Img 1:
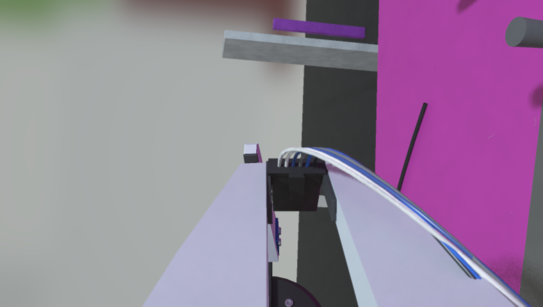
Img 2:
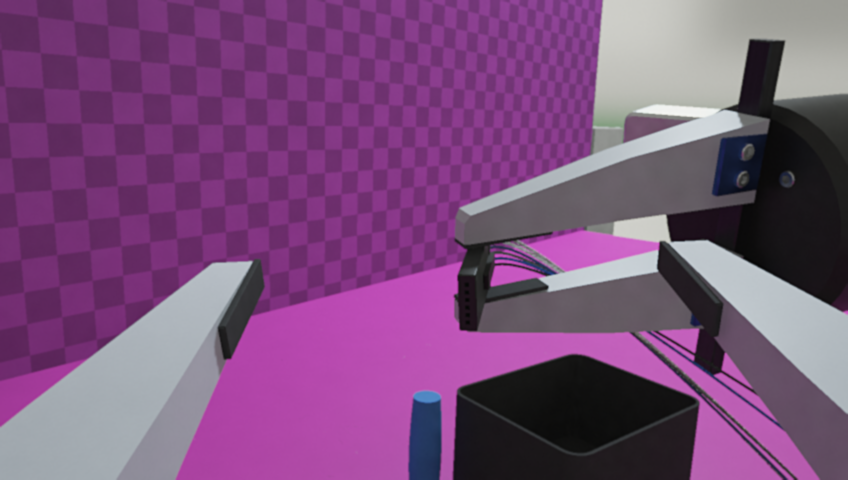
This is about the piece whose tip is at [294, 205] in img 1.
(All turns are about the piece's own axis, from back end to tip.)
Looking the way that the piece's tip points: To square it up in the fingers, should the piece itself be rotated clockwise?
no
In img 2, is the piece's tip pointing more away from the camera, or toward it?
toward
